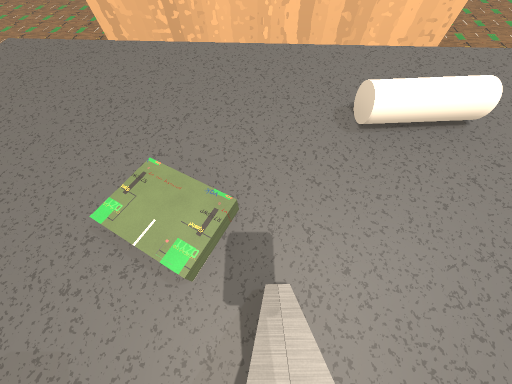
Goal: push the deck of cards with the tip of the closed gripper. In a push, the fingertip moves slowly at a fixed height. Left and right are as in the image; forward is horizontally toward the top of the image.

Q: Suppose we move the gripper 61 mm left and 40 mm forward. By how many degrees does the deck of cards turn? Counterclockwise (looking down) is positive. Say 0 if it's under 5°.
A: 0
